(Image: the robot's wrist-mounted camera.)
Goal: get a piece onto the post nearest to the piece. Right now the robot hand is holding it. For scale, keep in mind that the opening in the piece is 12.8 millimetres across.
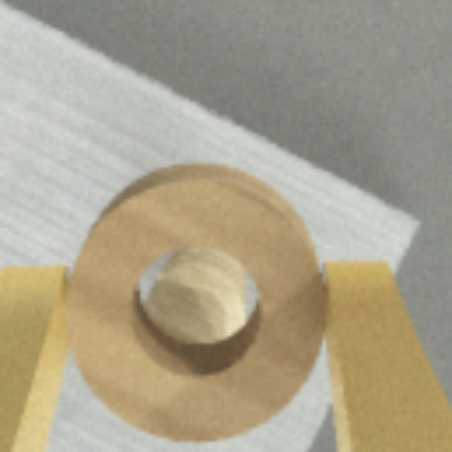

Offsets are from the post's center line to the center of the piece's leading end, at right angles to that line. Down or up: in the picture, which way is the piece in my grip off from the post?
up
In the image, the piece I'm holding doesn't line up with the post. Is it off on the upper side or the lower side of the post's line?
upper
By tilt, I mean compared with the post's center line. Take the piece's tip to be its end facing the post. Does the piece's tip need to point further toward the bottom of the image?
Yes
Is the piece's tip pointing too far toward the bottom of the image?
No
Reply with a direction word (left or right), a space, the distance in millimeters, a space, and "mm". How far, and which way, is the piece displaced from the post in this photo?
right 1.0 mm
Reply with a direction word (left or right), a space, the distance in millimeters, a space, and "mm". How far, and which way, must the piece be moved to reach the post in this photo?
left 1.0 mm
